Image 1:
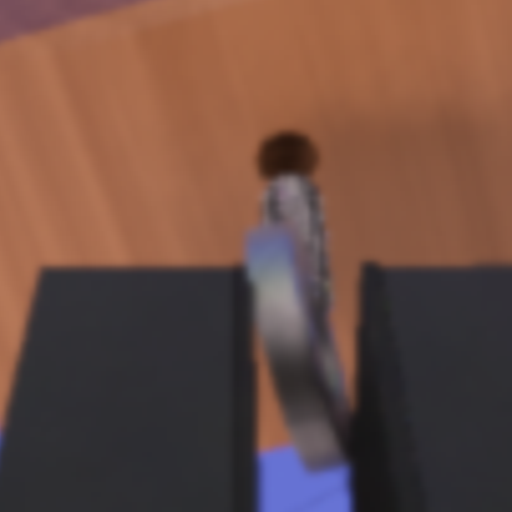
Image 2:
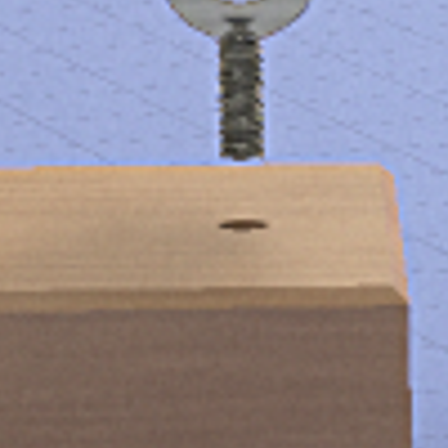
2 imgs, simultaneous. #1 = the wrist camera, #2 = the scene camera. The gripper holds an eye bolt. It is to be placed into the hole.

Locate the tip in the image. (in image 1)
(291, 201)

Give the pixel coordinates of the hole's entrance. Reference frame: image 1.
(288, 160)

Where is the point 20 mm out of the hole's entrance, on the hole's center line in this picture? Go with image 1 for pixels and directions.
(297, 281)

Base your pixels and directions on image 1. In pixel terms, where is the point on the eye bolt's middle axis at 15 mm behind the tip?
(299, 298)

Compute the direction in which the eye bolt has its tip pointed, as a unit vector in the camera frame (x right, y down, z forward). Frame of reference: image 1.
[0.00, -0.40, 0.92]

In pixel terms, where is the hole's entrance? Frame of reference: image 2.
(243, 224)

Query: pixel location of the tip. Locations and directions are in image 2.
(241, 156)

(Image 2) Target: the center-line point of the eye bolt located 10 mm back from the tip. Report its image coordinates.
(240, 64)

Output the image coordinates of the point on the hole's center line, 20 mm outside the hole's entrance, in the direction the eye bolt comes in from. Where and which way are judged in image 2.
(239, 39)

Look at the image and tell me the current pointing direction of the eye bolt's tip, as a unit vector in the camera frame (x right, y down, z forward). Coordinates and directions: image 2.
[-0.03, 0.98, 0.22]

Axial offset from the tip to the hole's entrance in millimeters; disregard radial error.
7.4 mm

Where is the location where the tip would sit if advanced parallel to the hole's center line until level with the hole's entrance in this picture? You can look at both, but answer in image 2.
(243, 224)

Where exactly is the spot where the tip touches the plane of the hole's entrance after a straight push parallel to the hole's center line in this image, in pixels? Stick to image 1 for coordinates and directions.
(288, 160)
